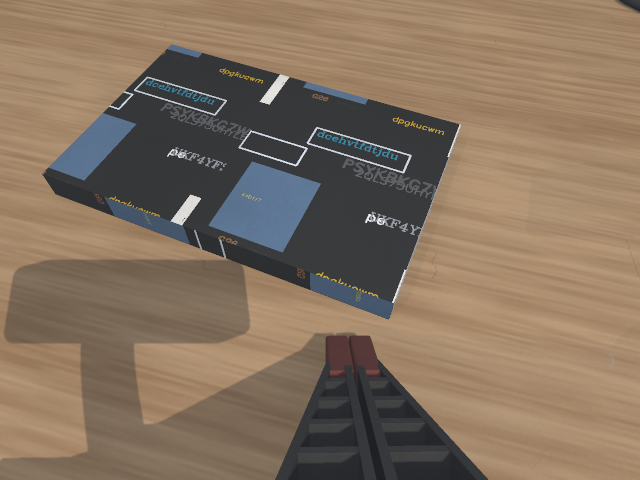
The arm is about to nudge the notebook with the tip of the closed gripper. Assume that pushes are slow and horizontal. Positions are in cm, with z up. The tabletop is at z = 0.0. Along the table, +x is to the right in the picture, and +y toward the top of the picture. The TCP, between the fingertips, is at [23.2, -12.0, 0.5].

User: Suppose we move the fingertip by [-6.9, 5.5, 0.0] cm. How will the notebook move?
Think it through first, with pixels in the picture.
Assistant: The push goes from [347, 357] to [149, 209].
In the picture, it goes mostly left.
The center of mass is at [261, 158].
The push's line passes below the center of mass.
Pushing left, below the center of mass, turns it clockwise.
Answer: It slides, and turns clockwise by about 10° (seen from above).

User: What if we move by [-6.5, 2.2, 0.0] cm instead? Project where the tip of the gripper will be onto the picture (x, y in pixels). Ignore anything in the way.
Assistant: [142, 290]
